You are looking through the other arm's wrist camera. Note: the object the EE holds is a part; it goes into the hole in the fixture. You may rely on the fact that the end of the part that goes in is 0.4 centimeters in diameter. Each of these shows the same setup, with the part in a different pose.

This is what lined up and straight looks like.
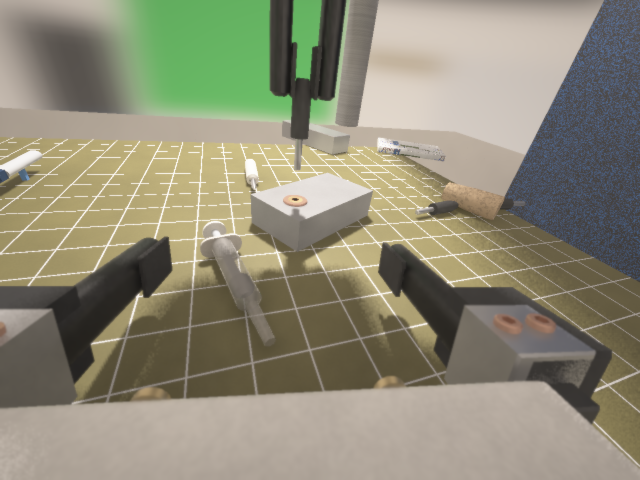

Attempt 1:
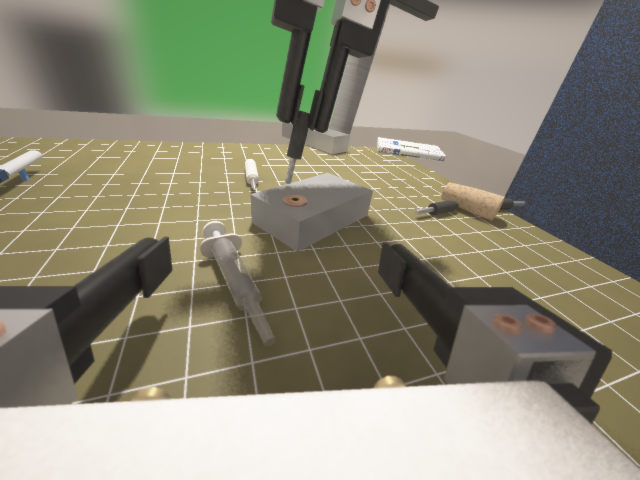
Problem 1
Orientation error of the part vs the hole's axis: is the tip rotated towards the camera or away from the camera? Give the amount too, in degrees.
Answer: towards, 4°

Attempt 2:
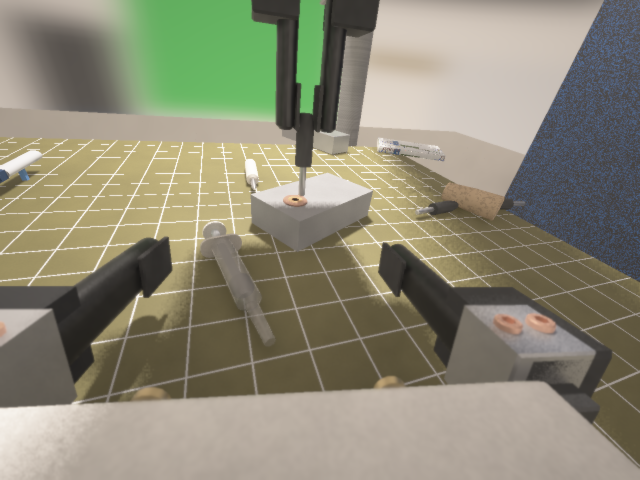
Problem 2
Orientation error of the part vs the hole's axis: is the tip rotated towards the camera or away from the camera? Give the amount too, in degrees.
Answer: towards, 5°

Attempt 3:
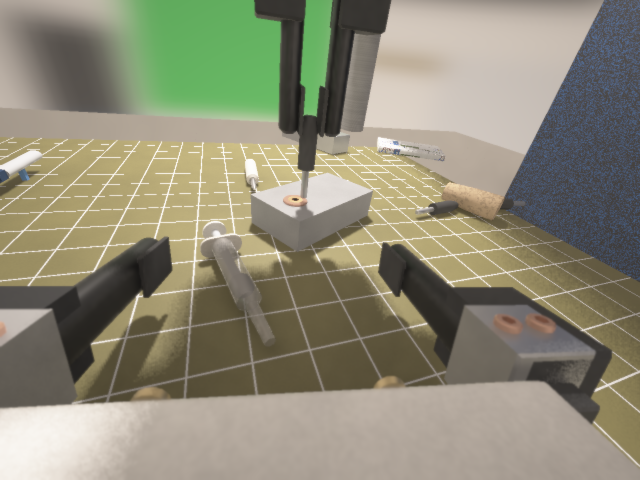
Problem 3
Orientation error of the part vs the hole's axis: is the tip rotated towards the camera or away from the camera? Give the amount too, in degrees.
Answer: 0°

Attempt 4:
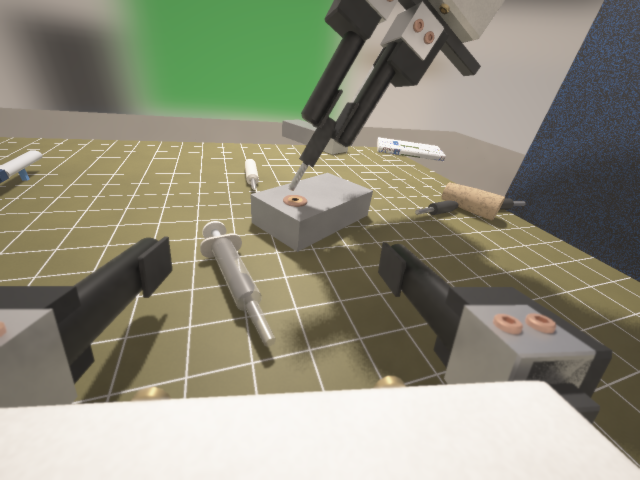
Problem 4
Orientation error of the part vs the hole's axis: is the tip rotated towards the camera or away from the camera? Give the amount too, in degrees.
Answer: towards, 13°

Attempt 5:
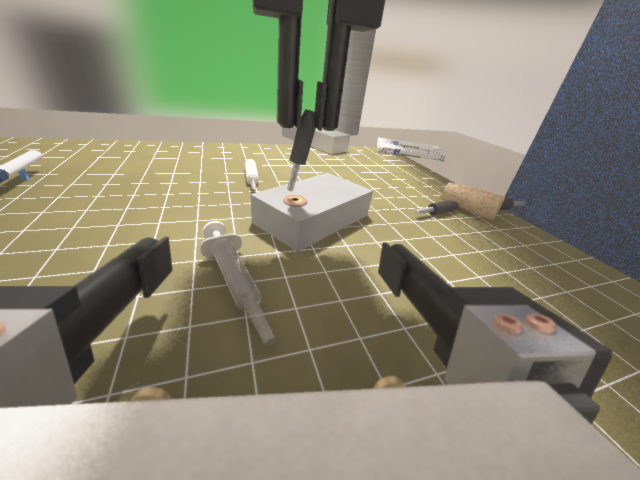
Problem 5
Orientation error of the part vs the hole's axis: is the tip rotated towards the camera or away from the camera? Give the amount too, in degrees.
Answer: towards, 1°

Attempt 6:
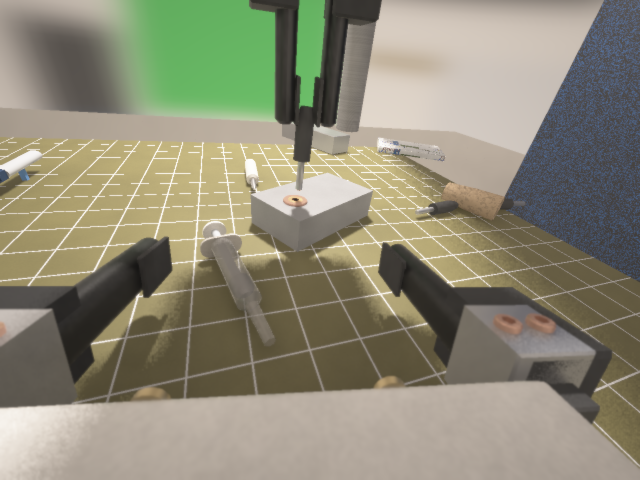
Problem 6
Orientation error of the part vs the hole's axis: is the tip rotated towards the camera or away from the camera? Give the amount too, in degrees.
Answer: towards, 2°
